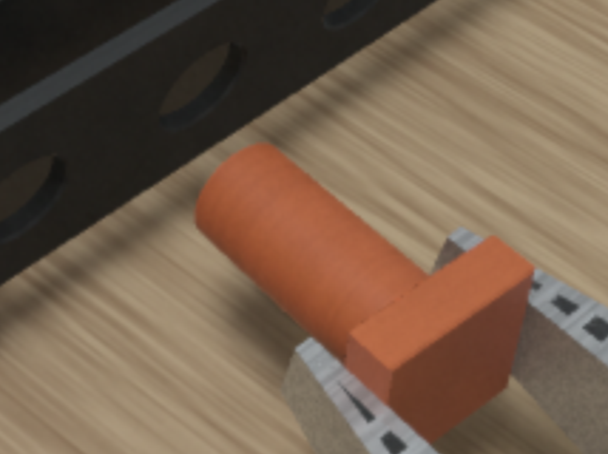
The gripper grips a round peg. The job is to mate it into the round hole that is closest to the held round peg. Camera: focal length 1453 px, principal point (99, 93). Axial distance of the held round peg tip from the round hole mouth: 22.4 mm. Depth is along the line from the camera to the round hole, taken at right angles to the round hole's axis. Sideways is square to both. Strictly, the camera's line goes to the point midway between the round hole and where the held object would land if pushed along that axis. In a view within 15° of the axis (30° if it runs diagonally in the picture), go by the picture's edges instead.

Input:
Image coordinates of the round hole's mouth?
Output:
(203, 87)
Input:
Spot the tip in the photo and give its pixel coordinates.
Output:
(238, 190)
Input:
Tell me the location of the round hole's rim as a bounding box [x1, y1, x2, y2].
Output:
[161, 45, 244, 129]
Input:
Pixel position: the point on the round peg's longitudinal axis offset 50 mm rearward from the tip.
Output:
(430, 359)
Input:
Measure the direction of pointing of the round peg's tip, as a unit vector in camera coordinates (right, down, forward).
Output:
[-0.59, -0.53, 0.61]
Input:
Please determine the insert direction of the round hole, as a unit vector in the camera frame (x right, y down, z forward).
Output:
[-0.62, -0.64, 0.45]
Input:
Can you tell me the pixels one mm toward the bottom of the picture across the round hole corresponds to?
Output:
5.0
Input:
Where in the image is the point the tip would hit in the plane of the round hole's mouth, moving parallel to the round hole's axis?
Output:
(162, 114)
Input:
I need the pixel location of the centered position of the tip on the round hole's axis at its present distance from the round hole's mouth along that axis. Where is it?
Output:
(279, 162)
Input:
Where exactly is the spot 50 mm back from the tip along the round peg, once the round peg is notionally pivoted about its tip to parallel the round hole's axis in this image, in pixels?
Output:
(430, 382)
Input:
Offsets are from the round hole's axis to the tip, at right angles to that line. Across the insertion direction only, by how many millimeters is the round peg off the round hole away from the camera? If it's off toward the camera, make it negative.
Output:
-4.9 mm
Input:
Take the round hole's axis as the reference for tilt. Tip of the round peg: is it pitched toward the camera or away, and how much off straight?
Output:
Away, 11°
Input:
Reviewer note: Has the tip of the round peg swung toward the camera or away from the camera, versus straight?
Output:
The tip has swung 11° away from the camera.
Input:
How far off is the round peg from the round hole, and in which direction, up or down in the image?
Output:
9.4 mm down
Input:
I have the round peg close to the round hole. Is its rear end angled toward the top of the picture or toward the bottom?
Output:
Top
